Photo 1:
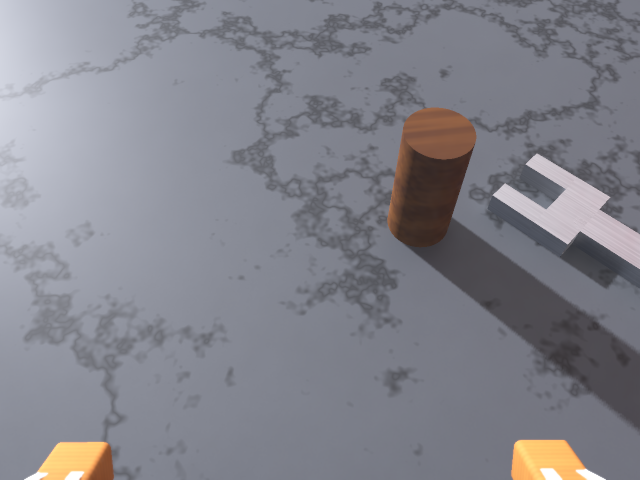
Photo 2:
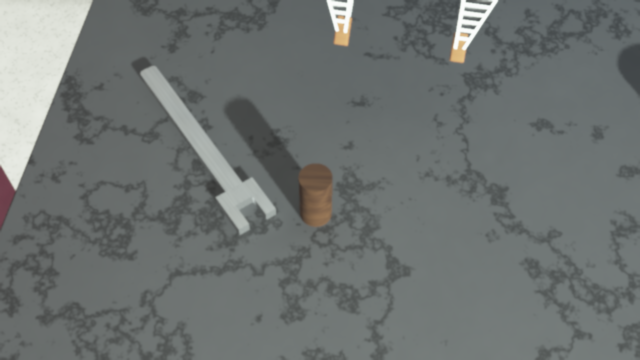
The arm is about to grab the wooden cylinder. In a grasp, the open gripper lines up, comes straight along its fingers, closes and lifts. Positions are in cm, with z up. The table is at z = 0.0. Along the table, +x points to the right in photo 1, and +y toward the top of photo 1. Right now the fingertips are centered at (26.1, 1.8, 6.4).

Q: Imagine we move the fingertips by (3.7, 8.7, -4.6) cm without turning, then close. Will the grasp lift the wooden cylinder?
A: No.
